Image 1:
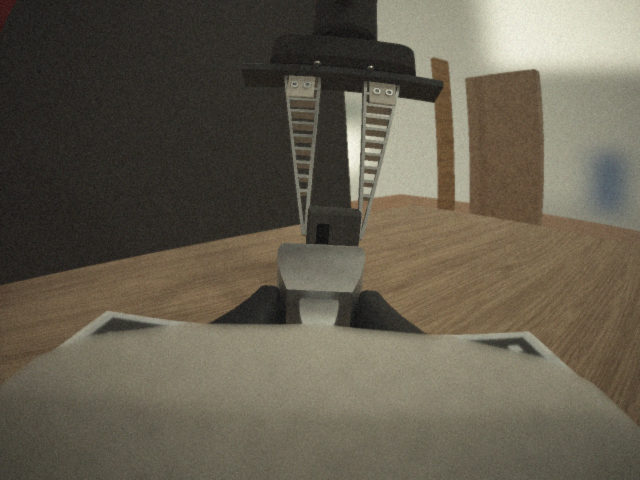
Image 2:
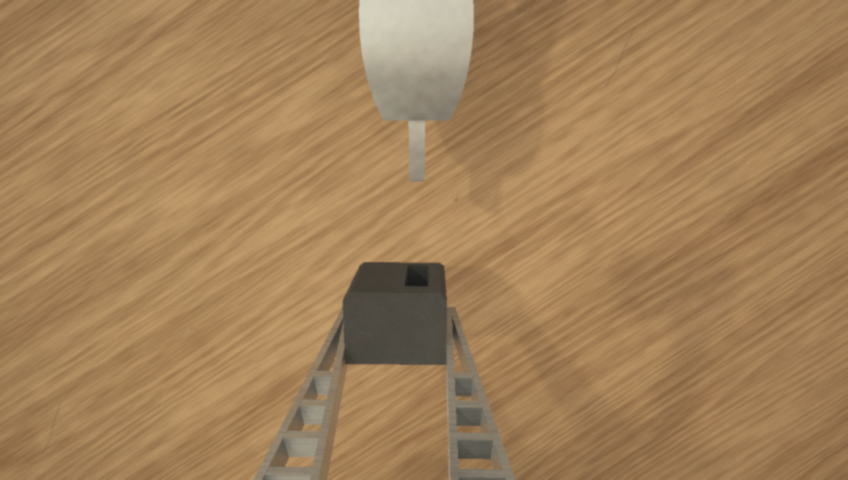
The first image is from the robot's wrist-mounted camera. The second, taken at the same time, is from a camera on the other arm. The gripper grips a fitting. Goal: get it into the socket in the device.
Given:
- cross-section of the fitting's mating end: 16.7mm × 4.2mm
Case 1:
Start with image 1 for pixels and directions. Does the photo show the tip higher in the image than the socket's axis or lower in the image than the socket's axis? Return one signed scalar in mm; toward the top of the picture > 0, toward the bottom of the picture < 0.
-3
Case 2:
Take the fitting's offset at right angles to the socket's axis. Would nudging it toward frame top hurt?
No
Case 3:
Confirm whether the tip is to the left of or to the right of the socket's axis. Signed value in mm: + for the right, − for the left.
0
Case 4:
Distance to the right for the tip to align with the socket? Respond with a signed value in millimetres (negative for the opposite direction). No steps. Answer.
0
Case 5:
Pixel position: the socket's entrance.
[321, 241]
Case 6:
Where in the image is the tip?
[321, 262]
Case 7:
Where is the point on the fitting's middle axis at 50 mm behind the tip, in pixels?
[318, 307]
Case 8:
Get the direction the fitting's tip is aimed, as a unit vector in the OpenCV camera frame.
[0.02, -0.21, 0.98]
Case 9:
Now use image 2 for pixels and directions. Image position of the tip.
[416, 177]
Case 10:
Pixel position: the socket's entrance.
[417, 275]
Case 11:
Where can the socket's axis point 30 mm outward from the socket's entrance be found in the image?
[416, 174]
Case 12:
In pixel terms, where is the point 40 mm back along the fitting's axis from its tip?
[416, 28]
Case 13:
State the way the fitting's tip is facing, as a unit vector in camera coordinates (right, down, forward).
[0.00, 0.97, 0.25]
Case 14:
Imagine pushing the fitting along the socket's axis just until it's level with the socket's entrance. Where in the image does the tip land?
[417, 272]
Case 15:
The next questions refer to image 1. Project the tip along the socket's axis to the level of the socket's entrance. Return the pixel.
[321, 247]
